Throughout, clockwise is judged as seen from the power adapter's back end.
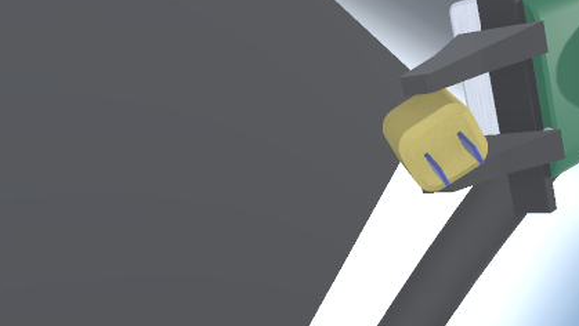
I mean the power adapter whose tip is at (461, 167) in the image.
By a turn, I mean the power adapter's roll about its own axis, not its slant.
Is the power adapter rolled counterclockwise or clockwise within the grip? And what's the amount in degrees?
Clockwise, 19°
